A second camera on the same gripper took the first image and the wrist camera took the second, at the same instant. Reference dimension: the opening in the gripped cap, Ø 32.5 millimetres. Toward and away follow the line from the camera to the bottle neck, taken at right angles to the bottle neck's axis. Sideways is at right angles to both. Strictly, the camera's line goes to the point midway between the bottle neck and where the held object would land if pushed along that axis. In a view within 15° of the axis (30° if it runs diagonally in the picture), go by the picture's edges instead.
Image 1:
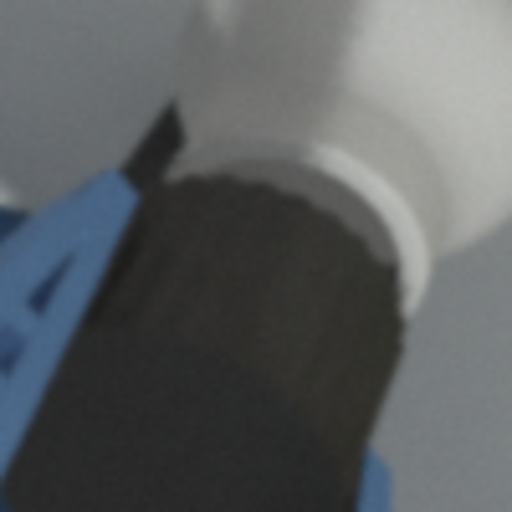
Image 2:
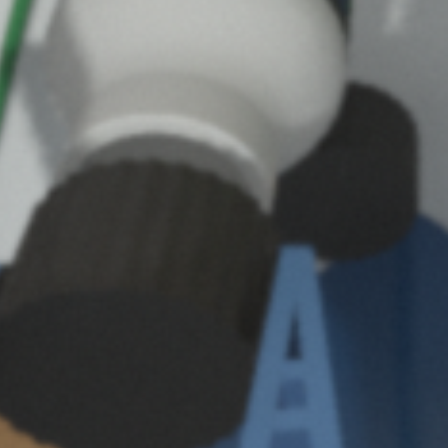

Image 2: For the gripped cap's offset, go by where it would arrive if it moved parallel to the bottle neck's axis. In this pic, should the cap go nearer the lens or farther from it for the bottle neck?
Nearer

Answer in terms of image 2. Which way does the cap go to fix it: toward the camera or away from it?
Toward the camera, 2 mm.

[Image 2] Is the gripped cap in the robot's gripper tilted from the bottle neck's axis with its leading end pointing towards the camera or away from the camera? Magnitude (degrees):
0°

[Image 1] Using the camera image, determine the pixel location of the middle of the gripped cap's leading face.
(244, 306)

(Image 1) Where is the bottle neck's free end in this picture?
(287, 250)

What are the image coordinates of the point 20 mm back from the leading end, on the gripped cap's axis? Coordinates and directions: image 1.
(166, 451)

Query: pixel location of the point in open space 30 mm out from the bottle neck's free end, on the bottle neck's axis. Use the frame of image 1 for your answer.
(175, 462)

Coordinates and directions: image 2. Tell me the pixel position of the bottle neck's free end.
(163, 197)

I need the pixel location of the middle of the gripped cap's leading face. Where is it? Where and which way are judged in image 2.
(156, 249)

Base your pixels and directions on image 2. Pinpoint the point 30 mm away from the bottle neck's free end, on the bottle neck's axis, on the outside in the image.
(117, 370)

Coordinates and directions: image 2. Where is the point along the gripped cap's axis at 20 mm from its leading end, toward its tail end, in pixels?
(125, 367)

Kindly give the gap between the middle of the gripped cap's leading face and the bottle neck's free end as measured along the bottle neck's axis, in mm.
8 mm

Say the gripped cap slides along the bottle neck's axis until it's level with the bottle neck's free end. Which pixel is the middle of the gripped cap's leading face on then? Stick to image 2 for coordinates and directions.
(166, 210)

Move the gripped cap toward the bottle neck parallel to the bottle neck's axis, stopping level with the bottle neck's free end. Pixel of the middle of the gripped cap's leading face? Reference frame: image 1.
(269, 259)
